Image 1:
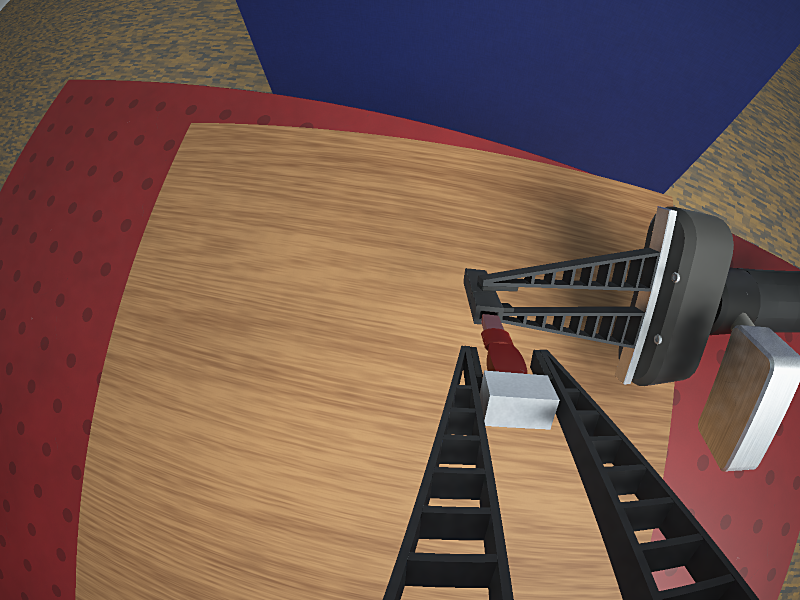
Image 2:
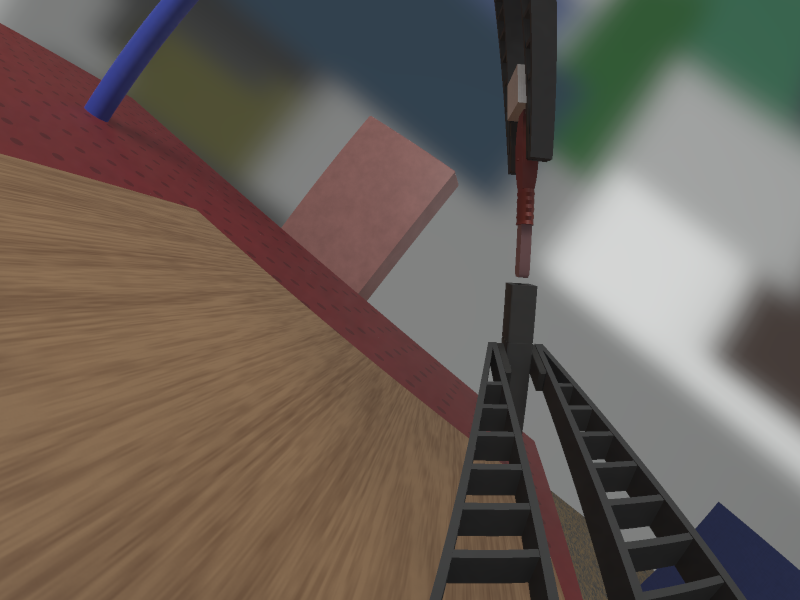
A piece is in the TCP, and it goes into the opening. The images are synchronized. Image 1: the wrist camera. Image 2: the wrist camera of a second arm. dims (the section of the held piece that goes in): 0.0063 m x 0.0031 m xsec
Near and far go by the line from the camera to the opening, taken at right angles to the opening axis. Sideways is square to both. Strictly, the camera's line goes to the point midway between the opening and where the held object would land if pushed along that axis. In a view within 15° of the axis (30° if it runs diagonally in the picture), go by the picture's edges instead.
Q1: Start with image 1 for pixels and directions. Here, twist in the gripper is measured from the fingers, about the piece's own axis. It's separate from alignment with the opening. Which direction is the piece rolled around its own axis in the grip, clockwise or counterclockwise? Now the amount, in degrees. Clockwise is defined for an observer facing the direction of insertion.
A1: 3° clockwise

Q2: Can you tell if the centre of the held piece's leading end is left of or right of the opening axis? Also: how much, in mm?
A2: 0.0 mm
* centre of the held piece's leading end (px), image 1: [489, 318]
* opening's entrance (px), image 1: [488, 316]
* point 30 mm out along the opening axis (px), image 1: [501, 352]
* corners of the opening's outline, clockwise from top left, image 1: [481, 311], [497, 312], [496, 321], [479, 319]
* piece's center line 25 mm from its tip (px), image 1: [499, 347]
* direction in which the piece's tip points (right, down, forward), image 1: [0.06, -0.35, 0.94]
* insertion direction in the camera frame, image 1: [0.06, -0.35, 0.93]
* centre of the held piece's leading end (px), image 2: [521, 277]
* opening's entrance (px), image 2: [521, 284]
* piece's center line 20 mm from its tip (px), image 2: [525, 209]
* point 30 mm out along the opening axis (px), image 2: [525, 182]
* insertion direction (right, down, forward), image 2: [-0.04, 0.99, 0.11]
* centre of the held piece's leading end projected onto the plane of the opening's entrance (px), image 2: [521, 284]
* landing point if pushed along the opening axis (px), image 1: [488, 315]
